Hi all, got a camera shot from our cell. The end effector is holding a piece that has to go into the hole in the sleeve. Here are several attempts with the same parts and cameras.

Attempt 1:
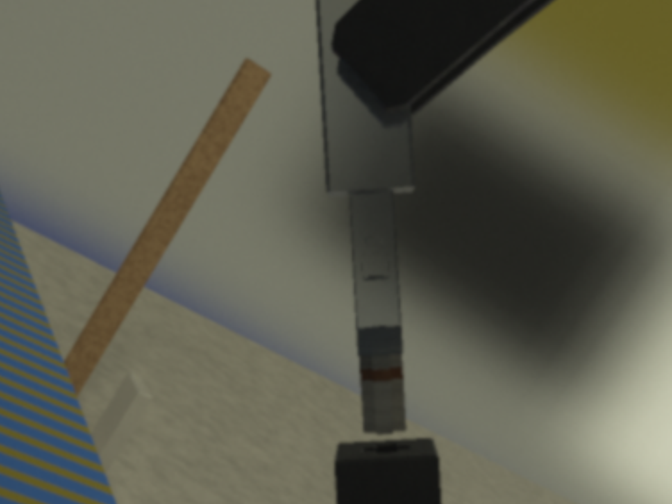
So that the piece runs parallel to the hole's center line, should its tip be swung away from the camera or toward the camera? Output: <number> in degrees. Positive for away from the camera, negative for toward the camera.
0
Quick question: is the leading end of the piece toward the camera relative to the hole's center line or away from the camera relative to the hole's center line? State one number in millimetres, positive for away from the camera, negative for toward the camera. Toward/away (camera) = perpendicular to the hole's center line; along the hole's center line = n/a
0.0
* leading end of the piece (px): (384, 431)
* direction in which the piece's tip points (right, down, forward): [0.06, 0.99, 0.10]

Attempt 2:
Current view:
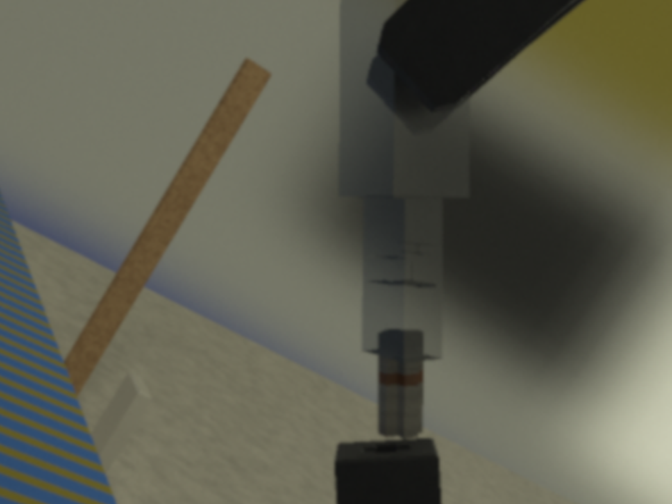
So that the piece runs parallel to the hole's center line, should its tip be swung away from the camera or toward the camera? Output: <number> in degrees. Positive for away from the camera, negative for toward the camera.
-3
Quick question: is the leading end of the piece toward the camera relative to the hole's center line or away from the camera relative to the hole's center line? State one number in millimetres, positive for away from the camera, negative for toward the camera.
1.8
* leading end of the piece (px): (400, 433)
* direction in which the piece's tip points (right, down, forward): [0.00, 0.99, 0.16]

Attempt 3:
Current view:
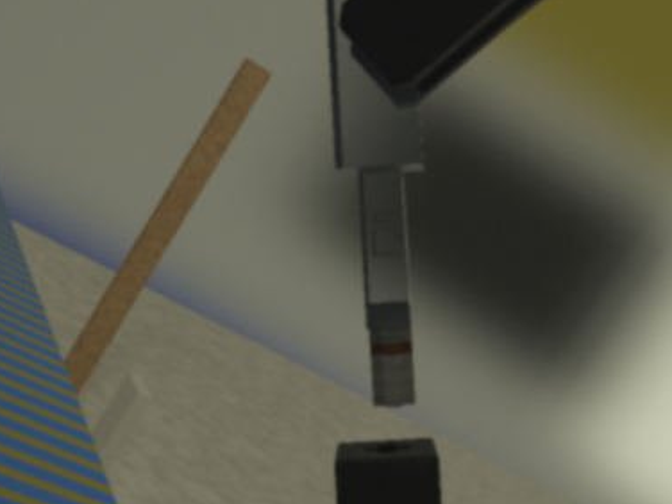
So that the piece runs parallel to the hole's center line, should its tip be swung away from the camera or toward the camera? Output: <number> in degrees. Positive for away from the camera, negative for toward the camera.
0
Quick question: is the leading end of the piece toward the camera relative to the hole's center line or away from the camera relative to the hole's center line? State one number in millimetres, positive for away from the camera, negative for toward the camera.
3.3
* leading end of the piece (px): (394, 404)
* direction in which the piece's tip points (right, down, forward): [0.06, 0.99, 0.10]
